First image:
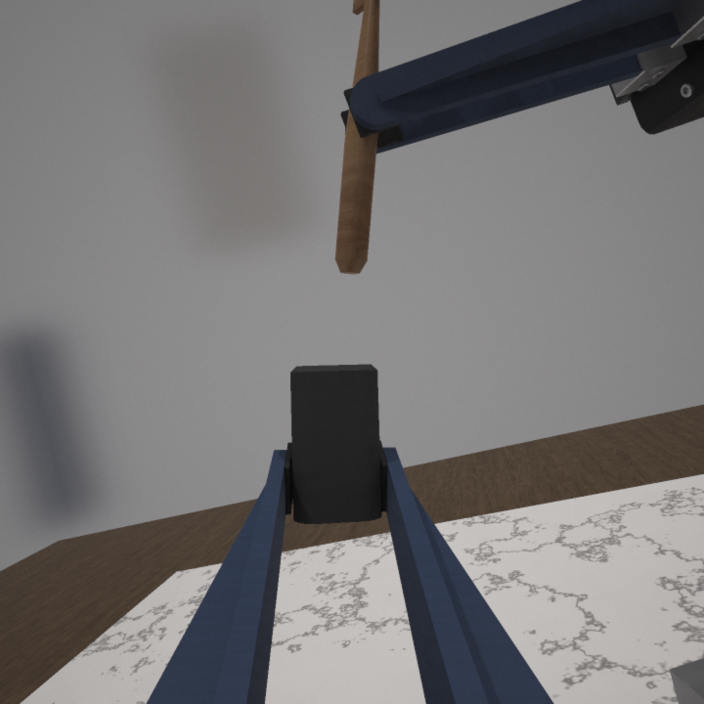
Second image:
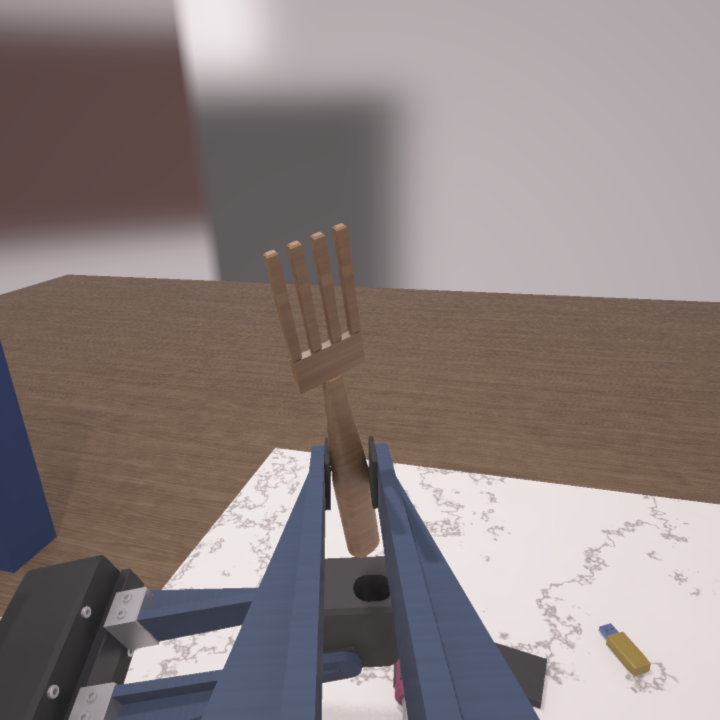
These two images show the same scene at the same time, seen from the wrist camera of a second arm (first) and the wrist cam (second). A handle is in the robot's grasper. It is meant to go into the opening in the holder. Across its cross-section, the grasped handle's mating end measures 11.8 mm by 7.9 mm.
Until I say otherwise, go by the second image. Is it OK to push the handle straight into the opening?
No. Tilt the handle's rear end 6 degrees to the right and 6 degrees further from the camera, pivoting on its leading end. Twist it 29 degrees clockwise, as seen from its rear end. Move the handle 3.2 mm to the right and 4.1 mm further from the camera. Then guide it straight in.
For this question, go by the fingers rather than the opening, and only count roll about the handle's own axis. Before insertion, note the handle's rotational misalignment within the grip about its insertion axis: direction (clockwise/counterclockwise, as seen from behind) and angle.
Counterclockwise, 29°
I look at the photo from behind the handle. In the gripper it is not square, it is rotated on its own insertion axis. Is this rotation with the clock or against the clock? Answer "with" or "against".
against
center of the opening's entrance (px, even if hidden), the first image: (339, 366)
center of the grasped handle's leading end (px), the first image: (349, 273)
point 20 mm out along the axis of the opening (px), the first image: (337, 303)
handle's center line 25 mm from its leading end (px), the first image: (356, 191)
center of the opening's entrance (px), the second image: (372, 587)
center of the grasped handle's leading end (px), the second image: (364, 549)
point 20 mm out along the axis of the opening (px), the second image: (373, 555)
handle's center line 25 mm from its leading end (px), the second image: (356, 508)
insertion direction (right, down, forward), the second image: [0.00, 0.82, 0.57]
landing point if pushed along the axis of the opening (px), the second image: (364, 597)
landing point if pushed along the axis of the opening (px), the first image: (352, 366)
